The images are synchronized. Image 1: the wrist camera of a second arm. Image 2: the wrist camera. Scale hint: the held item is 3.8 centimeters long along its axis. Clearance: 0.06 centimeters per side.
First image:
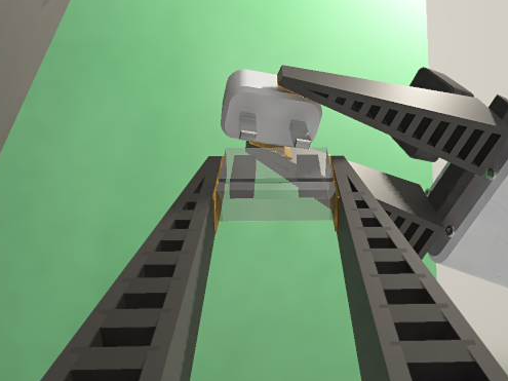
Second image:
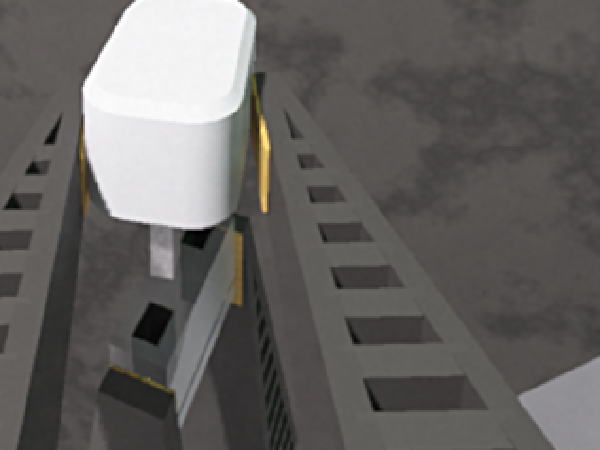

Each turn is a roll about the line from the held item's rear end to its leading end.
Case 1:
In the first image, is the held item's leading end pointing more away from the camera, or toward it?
toward

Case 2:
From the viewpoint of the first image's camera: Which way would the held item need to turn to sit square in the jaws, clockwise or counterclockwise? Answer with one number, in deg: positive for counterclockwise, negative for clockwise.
-11
